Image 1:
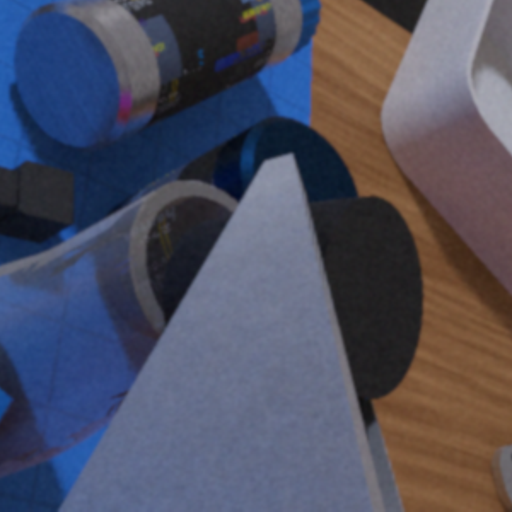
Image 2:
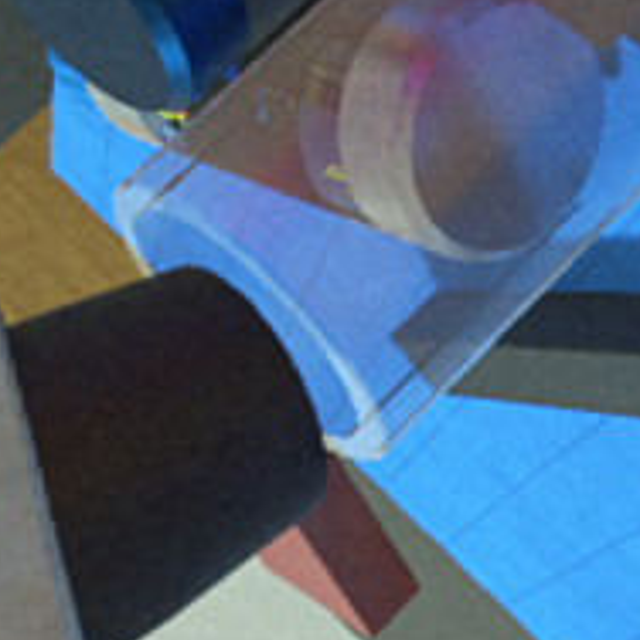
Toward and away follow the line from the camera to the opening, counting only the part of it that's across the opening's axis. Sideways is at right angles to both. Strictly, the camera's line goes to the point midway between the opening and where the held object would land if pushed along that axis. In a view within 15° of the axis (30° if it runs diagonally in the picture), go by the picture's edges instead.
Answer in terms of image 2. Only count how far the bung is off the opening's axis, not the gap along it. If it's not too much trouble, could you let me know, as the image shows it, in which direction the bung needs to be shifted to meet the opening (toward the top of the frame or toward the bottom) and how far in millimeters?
Toward the top of the frame, 3.9 mm
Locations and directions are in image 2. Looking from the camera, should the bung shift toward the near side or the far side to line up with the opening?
Far side
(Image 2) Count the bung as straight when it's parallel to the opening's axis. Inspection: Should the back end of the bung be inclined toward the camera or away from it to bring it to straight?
The back end should be inclined 12.2° away from the camera.
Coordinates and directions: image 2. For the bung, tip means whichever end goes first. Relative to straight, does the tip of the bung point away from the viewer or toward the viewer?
away
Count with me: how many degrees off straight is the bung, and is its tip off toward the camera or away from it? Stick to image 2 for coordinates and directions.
12.2 degrees, away from the camera.
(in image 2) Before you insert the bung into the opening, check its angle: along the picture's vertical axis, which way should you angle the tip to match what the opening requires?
Up
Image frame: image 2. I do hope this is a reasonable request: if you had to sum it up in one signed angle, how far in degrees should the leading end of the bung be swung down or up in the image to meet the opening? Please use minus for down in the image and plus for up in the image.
+14.4°
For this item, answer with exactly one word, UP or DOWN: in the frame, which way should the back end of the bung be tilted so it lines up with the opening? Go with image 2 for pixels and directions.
DOWN
